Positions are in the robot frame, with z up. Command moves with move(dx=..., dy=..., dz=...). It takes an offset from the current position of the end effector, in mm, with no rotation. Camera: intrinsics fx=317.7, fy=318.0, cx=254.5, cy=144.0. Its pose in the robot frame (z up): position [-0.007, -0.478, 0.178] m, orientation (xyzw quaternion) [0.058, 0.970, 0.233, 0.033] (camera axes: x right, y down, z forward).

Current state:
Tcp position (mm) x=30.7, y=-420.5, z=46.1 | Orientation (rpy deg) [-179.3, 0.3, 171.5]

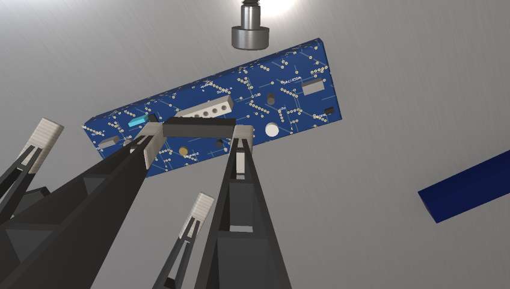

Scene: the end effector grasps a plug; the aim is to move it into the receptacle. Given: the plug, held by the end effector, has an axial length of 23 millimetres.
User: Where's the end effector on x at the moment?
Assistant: 30.7 mm

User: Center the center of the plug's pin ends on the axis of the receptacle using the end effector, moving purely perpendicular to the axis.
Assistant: move(dx=2.8, dy=-1.1, dz=0.0)

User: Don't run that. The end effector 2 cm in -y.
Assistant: move(dx=0.0, dy=-20.0, dz=0.0)
